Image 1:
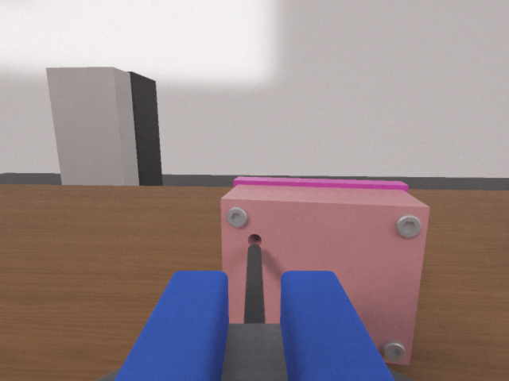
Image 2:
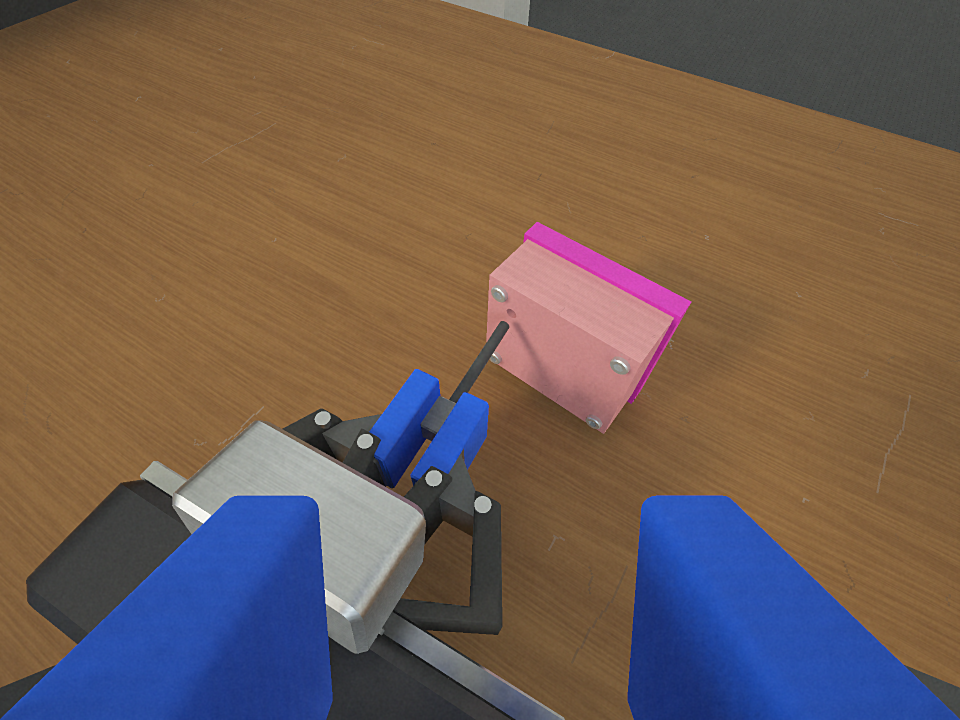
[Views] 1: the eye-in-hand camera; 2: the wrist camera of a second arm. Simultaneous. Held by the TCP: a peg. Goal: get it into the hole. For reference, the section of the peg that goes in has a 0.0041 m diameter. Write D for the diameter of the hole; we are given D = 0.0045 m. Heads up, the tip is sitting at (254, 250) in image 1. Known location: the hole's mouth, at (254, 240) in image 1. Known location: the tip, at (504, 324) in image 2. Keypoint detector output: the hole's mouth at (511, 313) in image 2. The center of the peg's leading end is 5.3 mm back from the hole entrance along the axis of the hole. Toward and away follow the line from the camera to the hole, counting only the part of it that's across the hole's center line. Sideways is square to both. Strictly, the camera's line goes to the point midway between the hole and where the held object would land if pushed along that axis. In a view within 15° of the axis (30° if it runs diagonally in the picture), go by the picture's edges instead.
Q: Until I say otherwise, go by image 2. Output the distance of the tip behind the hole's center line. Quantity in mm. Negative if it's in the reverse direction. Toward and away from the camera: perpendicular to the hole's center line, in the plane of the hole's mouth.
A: 0.6
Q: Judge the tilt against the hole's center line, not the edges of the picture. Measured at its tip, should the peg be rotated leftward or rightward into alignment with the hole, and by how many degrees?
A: Rightward, 9°
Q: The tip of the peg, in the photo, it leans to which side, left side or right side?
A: left
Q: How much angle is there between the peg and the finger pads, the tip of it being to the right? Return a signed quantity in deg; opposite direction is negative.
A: 0
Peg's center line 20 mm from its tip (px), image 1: (254, 285)
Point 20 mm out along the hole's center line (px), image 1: (241, 269)
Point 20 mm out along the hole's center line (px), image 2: (478, 347)
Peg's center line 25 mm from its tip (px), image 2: (472, 375)
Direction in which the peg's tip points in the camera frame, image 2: [0.47, -0.73, 0.50]
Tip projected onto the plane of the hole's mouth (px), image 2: (513, 316)
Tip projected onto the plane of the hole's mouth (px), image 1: (257, 243)
